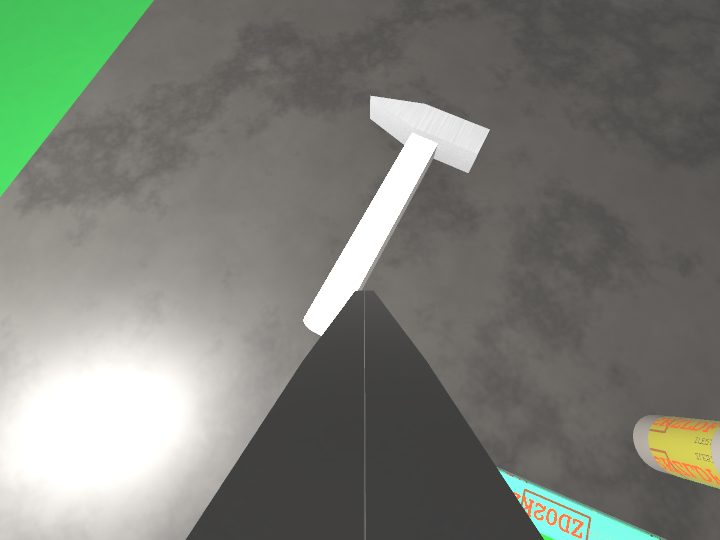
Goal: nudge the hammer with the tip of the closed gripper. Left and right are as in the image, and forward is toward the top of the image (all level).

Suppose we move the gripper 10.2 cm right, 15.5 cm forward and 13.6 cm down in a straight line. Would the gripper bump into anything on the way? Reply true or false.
false
